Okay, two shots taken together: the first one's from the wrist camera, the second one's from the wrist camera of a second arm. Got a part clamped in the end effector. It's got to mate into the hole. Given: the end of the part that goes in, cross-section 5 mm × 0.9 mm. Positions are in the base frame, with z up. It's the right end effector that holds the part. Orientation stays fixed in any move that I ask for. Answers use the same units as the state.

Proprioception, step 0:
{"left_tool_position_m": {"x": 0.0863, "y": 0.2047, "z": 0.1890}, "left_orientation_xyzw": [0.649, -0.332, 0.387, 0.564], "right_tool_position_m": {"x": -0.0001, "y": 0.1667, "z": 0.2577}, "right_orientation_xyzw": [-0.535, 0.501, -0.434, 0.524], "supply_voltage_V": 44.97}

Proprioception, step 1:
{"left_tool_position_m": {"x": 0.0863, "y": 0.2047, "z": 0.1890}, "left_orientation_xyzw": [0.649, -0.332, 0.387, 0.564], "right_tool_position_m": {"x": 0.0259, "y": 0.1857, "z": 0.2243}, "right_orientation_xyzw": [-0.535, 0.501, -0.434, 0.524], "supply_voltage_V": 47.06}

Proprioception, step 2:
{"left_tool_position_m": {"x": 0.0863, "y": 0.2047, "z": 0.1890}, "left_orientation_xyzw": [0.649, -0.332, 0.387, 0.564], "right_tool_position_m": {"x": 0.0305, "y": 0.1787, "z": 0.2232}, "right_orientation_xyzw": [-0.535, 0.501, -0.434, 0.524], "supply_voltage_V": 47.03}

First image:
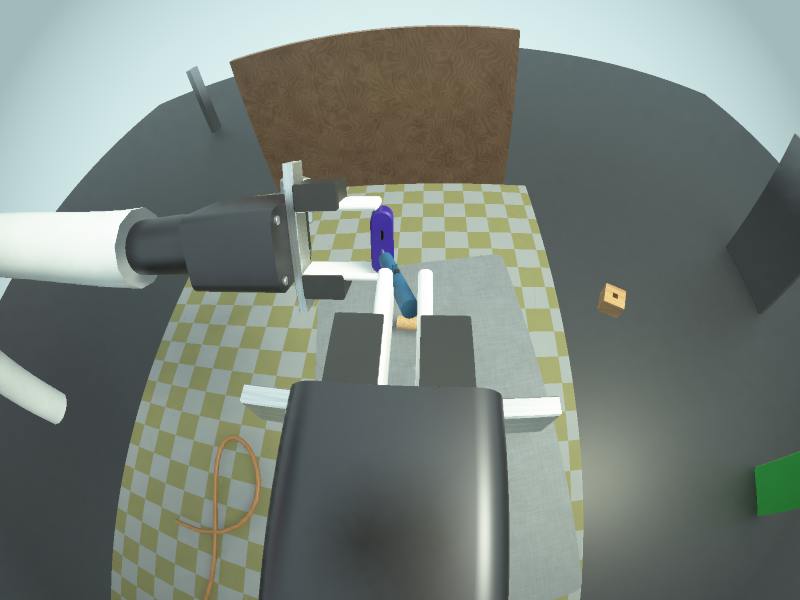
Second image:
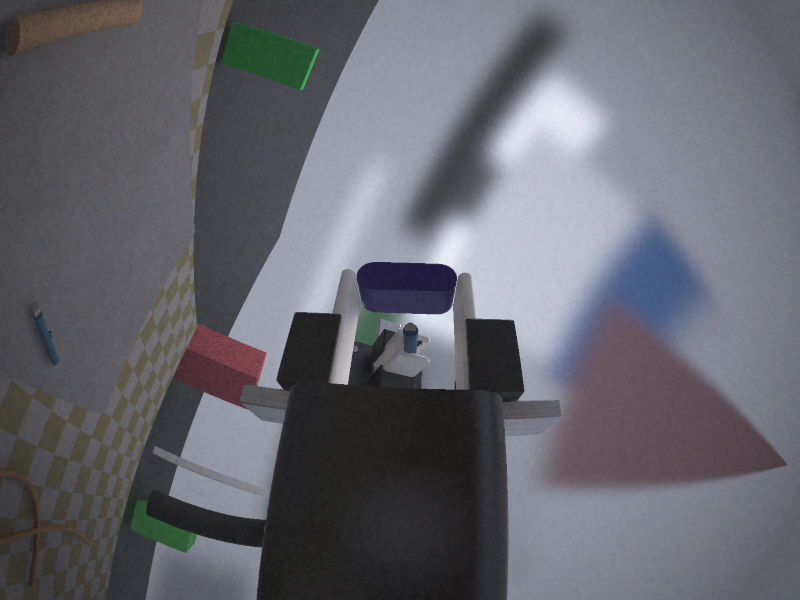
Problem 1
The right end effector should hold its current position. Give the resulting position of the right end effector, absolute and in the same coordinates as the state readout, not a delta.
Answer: {"x": 0.0305, "y": 0.1787, "z": 0.2232}
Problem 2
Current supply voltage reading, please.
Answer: 47.03 V
